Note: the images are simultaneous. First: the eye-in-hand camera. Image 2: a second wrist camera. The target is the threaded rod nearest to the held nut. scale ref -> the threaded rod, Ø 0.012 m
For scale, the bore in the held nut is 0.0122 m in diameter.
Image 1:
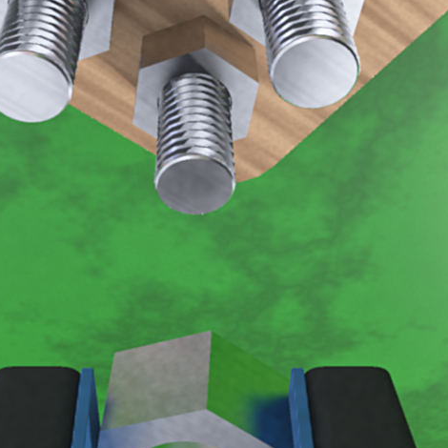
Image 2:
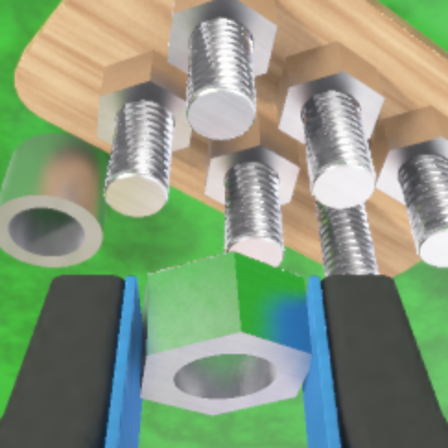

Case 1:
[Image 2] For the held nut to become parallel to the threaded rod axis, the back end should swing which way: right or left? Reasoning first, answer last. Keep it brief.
Leading end at (220, 297)
10 mm back along its center line: (225, 375)
If it were straight, that would be at (219, 371)
The difference has a component of 5.8 px right
At about 8.57 px/mm, that's 5.8 / 8.57 = 0.7 mm
Its back end leans asin(0.7 / 10) = 4° that way, so its leading end points left
Answer: Left
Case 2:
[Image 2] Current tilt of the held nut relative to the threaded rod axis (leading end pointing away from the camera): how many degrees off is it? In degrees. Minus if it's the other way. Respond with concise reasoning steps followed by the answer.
If it were straight, the held nut would be seen about 56° from end-on
It's seen about 61° from end-on
Its back end leans 61 - 56 = 5° farther from the camera, so its leading end points closer to the camera
Answer: -5
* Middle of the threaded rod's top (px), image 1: (194, 187)
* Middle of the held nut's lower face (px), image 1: (195, 397)
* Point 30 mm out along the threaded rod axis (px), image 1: (195, 363)
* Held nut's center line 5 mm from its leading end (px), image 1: (192, 436)
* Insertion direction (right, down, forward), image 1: [0.00, -0.61, 0.79]
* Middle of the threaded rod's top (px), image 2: (220, 115)
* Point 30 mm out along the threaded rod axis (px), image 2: (220, 267)
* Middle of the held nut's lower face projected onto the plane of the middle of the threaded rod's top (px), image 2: (220, 115)
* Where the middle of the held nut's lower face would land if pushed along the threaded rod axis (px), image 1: (195, 187)
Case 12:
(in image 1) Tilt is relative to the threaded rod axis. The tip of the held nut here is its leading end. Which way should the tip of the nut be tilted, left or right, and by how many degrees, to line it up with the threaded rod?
Left, 4 degrees
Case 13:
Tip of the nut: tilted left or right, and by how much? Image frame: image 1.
Right by 4°
